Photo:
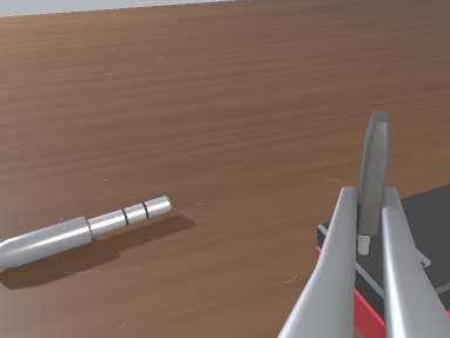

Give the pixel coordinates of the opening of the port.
[417, 257]
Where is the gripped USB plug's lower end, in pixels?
[363, 246]
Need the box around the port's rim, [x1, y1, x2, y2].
[406, 248, 428, 265]
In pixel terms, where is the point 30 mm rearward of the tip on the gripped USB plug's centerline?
[377, 137]
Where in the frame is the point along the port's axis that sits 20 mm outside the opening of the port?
[419, 194]
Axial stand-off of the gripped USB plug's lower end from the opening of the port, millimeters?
10 mm
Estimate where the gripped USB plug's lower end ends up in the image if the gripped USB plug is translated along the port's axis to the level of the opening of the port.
[363, 278]
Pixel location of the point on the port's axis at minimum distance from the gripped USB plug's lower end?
[418, 226]
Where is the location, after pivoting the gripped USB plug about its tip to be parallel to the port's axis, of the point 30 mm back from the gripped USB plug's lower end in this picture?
[361, 139]
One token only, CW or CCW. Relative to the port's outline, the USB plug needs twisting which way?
CCW
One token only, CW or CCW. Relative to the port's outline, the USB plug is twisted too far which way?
CW
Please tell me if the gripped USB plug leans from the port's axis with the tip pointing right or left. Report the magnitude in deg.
left, 7°
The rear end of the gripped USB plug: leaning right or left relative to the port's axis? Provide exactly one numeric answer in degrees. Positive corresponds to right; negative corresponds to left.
7
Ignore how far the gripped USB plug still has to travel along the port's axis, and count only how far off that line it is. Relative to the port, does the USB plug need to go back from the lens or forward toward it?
Back from the lens, 10 mm.
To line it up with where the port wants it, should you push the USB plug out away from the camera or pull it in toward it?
Push out
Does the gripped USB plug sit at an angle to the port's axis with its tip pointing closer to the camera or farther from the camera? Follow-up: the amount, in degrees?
closer, 3°
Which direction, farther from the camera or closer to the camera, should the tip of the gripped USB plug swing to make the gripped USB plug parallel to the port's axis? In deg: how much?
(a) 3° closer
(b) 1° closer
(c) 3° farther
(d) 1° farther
c
